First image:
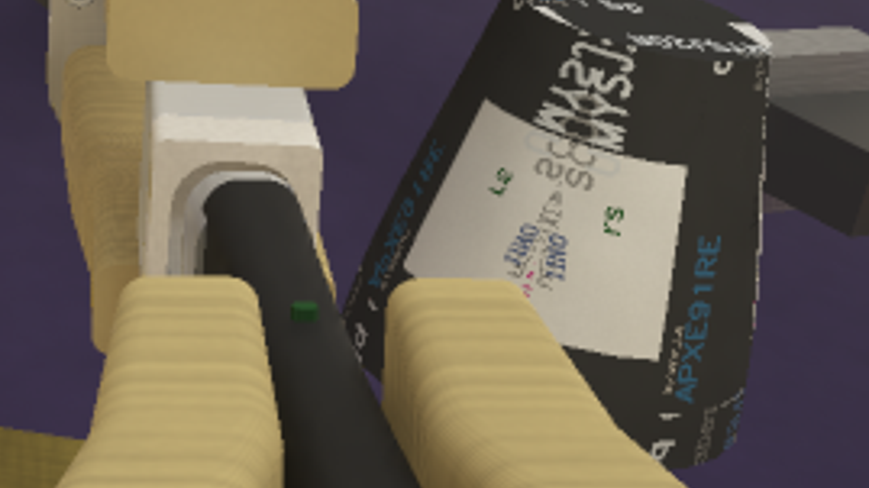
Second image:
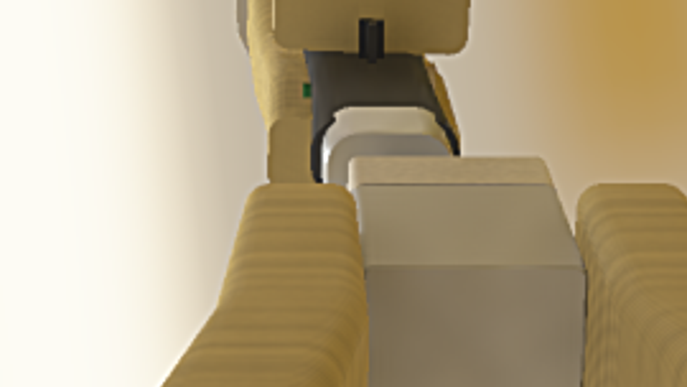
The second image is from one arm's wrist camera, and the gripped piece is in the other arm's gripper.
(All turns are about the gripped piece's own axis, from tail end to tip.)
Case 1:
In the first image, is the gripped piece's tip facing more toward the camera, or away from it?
Away
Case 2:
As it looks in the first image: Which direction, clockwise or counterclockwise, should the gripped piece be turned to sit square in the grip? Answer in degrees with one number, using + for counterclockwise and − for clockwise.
1.7
